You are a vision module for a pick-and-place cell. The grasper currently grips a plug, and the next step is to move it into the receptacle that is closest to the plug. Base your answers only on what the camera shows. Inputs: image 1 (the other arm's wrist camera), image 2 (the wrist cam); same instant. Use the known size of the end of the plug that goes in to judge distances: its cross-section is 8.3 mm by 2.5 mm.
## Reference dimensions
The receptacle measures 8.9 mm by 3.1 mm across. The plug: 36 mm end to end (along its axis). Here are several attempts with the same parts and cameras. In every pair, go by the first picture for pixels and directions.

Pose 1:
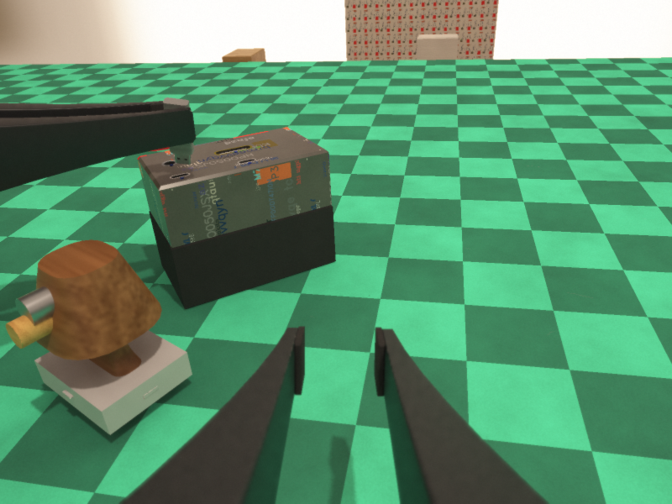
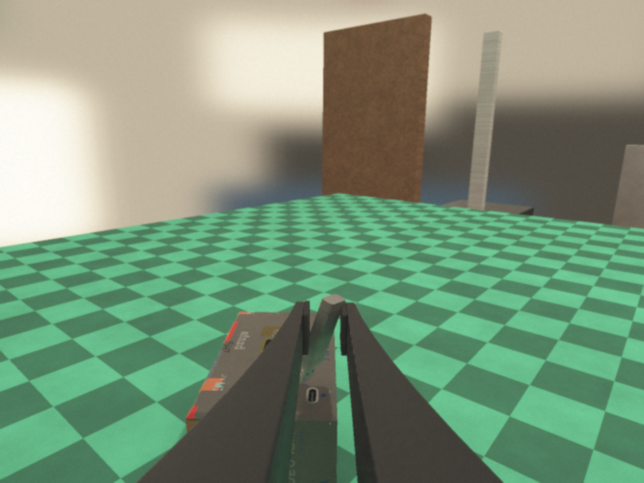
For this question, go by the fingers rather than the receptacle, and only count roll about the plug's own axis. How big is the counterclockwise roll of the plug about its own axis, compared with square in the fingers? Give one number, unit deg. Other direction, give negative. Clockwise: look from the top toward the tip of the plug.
-31

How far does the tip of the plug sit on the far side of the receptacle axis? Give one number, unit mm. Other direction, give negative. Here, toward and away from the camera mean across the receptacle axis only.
3.5

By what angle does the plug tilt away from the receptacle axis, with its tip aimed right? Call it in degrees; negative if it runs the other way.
-3

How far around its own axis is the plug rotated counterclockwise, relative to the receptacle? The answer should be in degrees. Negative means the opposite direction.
-31
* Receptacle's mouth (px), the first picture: (180, 175)

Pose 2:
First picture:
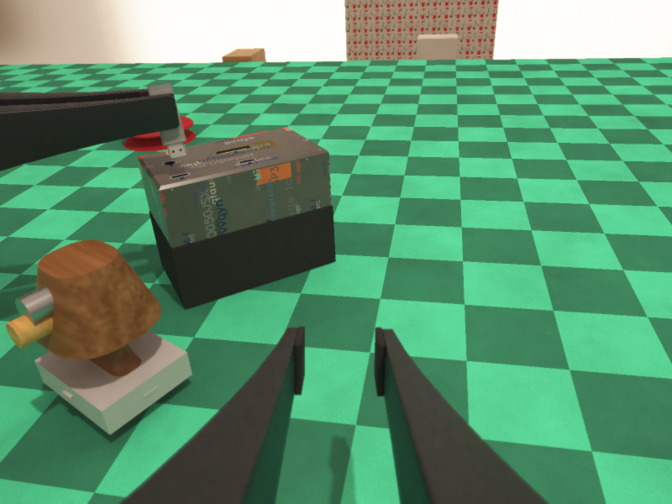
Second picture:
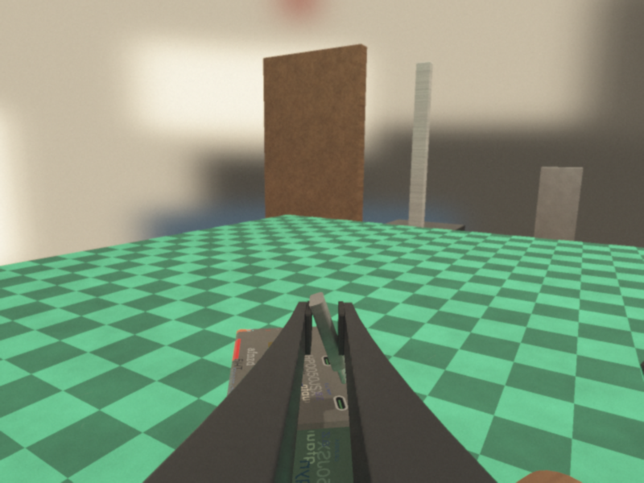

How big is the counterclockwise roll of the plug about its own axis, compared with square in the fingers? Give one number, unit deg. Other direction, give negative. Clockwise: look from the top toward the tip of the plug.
1

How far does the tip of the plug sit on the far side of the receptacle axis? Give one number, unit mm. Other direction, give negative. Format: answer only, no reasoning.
-1.2

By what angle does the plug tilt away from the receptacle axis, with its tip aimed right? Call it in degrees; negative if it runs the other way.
4

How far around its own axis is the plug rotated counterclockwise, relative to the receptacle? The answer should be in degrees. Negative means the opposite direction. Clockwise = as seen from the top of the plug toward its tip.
-8
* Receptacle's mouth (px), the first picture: (180, 175)
